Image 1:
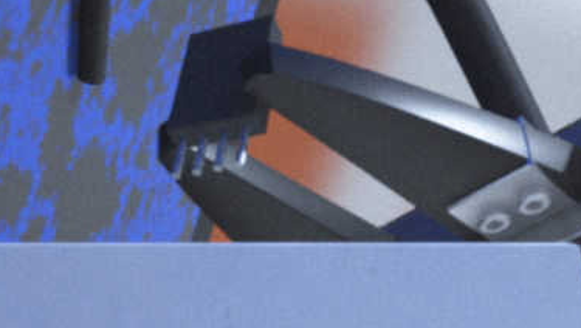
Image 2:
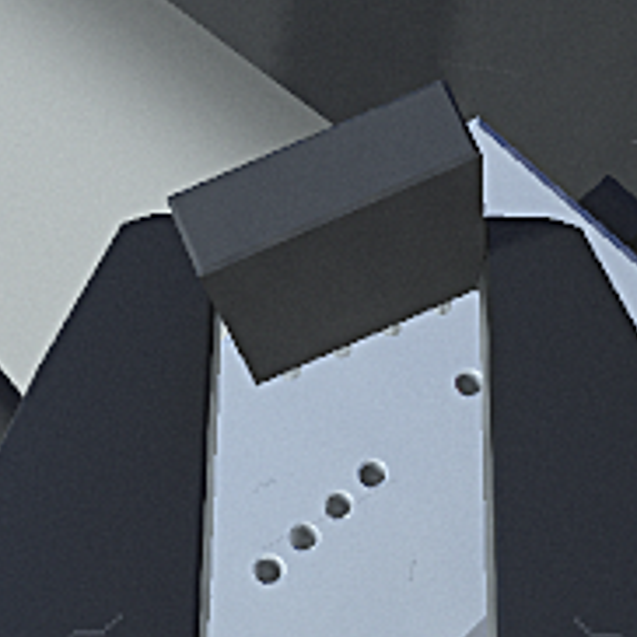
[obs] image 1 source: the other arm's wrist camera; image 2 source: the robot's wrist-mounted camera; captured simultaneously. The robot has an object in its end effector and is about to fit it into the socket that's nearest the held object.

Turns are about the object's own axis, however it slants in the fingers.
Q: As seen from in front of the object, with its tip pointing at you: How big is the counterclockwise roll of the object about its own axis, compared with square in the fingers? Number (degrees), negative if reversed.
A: -24
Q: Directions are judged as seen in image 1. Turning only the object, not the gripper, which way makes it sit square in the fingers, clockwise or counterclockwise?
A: Counterclockwise
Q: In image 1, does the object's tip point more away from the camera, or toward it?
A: Toward
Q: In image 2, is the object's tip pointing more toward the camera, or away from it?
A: Away
